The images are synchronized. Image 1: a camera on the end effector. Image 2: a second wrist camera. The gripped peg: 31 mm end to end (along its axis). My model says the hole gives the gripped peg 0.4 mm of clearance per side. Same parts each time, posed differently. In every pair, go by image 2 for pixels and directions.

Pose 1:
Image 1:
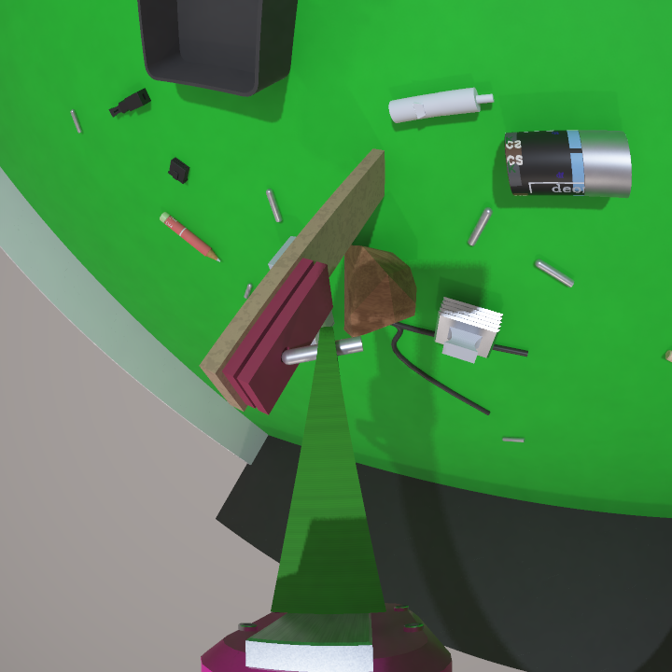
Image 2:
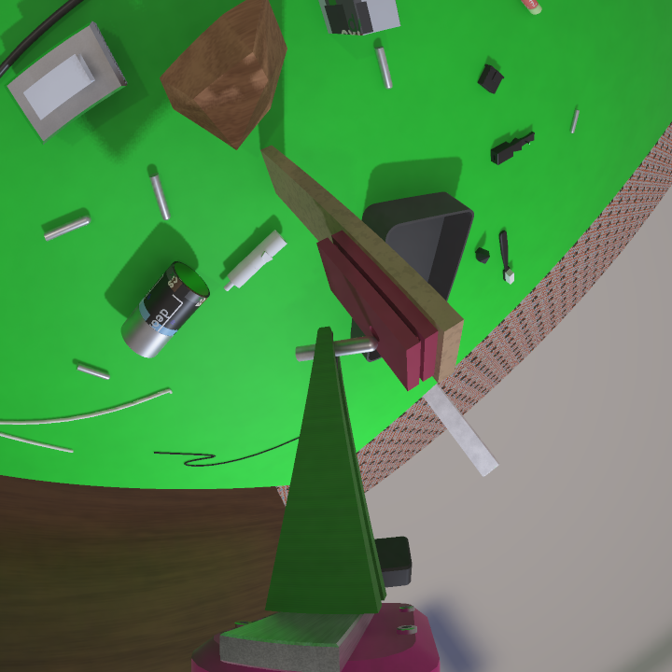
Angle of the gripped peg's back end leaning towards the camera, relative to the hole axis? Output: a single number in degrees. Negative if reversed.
-23.8
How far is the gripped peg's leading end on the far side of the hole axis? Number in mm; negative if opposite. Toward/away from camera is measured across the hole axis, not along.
0
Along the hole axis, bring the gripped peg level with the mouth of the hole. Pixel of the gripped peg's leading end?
(379, 341)

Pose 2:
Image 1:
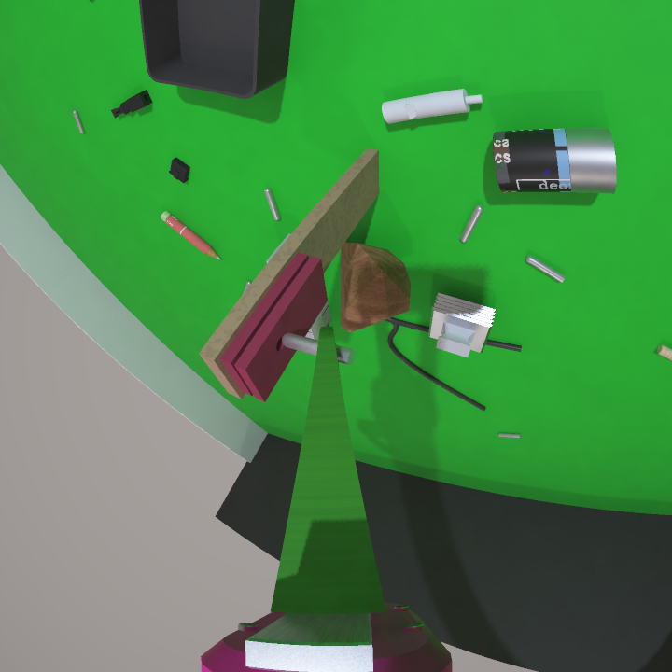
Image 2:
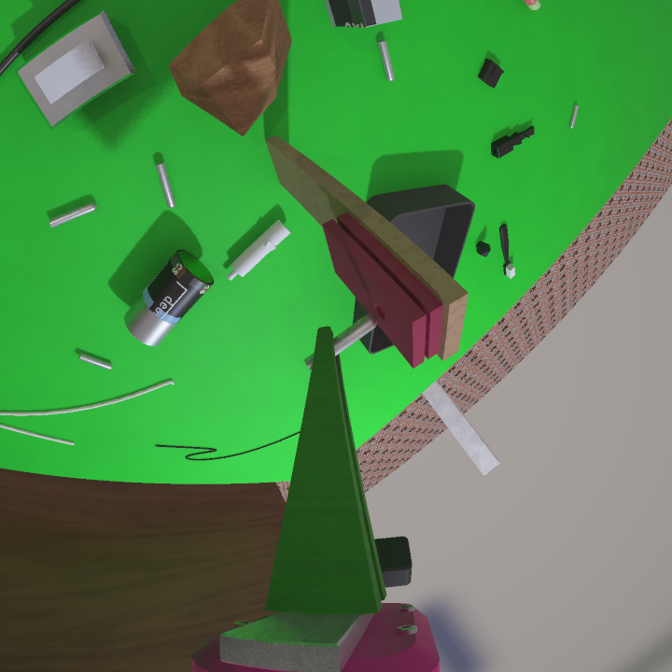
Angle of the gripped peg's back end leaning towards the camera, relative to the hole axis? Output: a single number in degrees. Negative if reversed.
-8.5
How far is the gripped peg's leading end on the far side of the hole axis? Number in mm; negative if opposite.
3
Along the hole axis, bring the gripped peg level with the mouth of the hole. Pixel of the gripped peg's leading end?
(379, 315)

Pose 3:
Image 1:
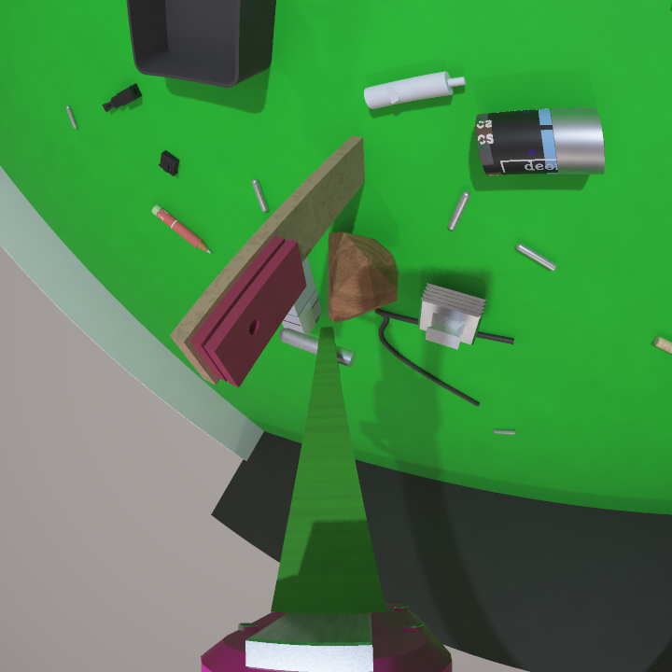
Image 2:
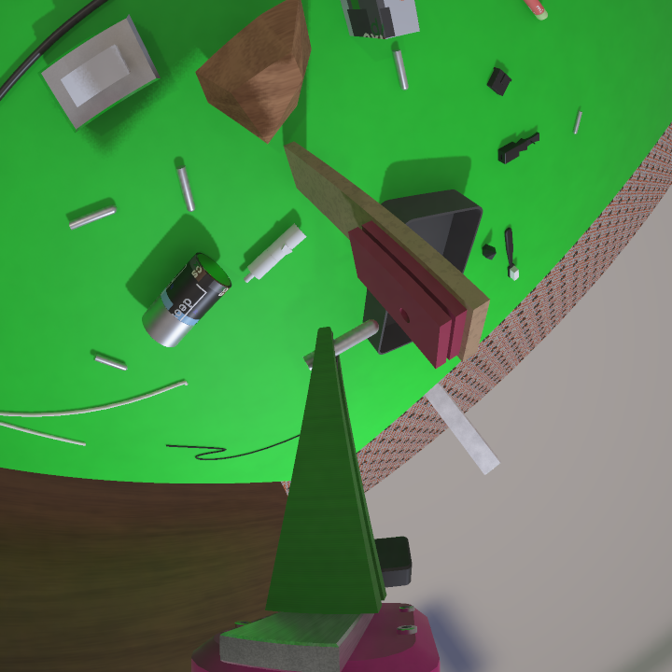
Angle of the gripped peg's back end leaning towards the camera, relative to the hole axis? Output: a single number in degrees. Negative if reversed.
-0.1
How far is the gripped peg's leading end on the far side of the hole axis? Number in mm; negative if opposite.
0
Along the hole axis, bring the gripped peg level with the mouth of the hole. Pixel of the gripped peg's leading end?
(401, 309)

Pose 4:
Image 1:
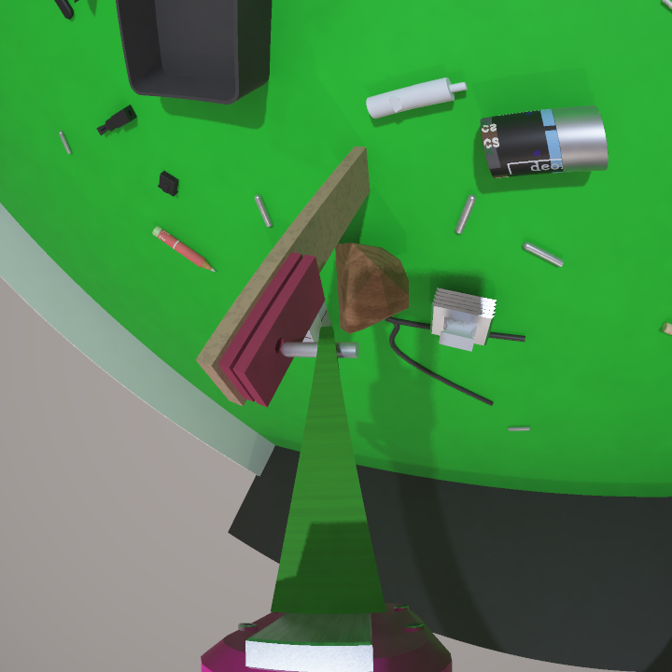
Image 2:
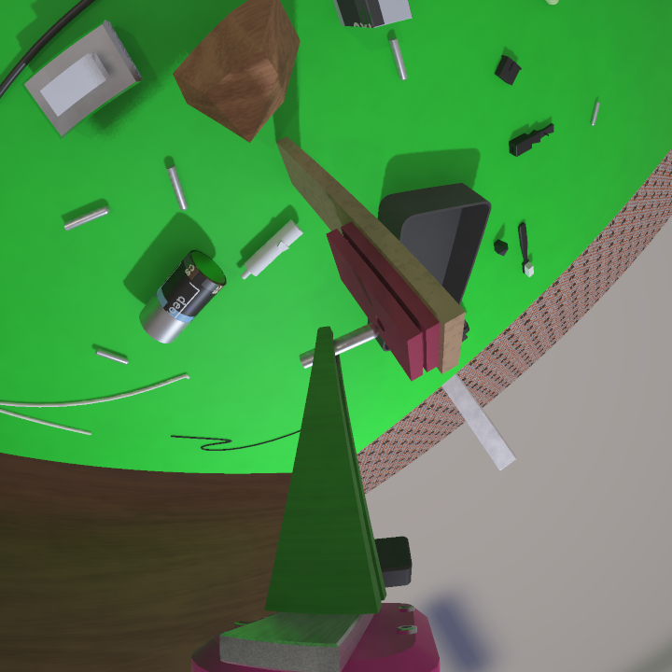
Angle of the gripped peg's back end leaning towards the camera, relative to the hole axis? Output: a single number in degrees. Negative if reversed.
-13.7
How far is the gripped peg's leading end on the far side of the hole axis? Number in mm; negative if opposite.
-1
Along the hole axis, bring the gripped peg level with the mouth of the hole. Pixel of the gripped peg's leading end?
(381, 326)

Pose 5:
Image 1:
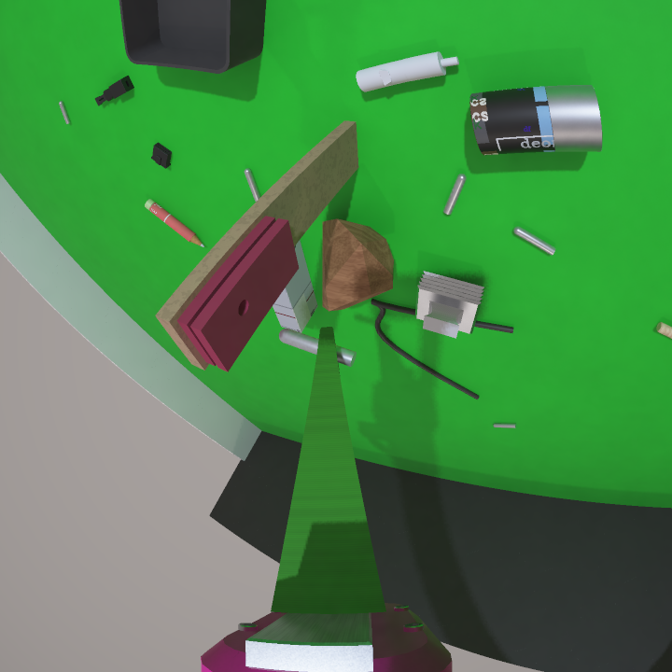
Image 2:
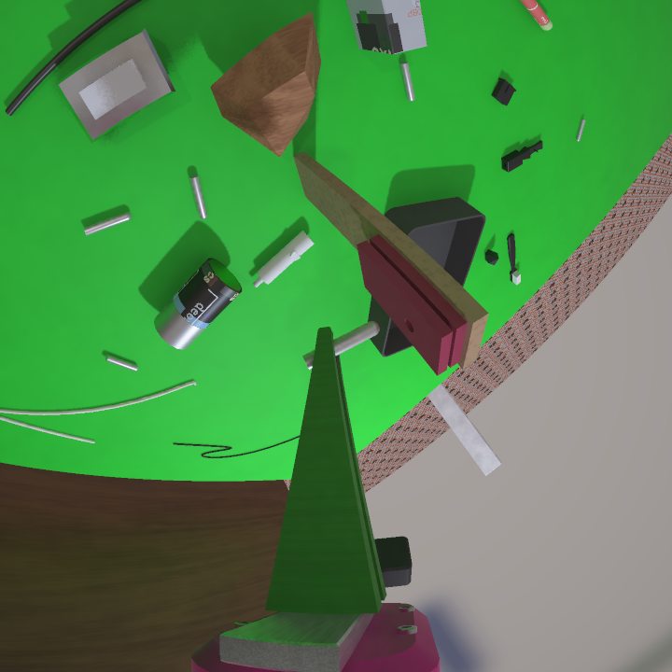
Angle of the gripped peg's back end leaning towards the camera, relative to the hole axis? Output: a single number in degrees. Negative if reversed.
0.6
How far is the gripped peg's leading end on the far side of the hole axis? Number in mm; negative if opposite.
-9
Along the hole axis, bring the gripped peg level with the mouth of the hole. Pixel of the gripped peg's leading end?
(407, 308)

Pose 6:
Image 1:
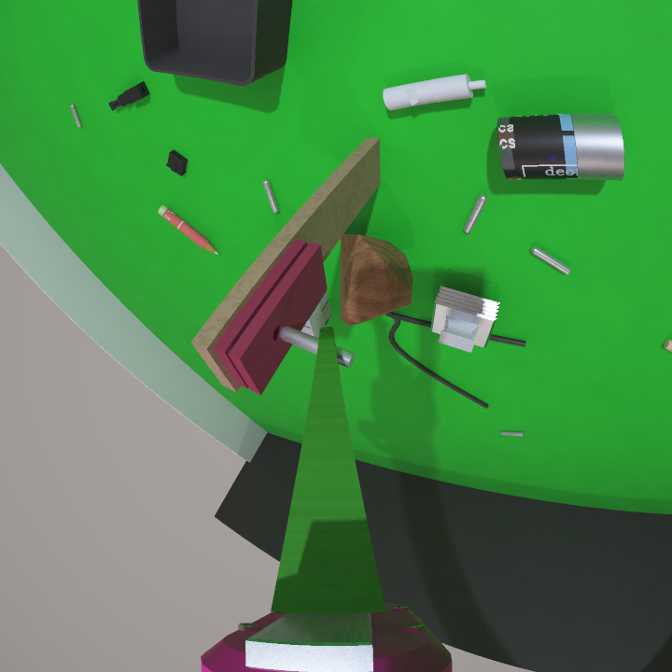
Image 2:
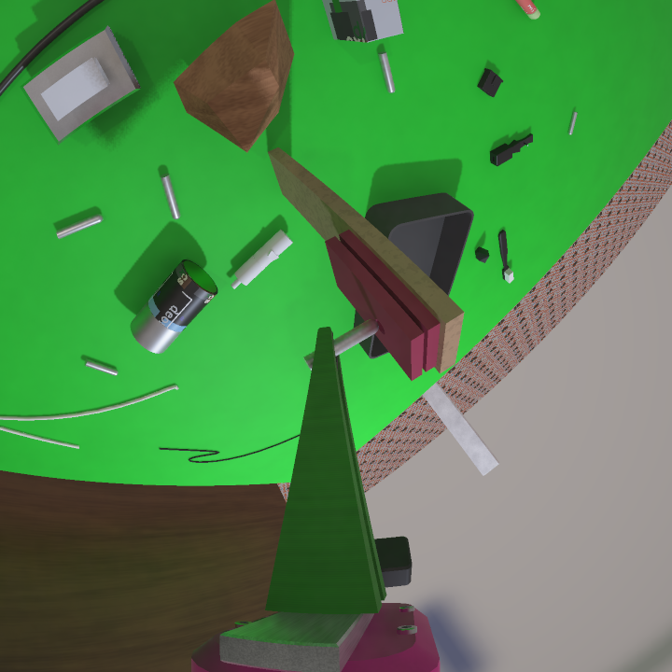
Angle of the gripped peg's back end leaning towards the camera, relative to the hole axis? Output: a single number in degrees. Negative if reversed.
2.2
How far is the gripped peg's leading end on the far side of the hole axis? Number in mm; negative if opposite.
0
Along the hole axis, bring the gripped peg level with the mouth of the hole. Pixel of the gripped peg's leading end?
(377, 322)
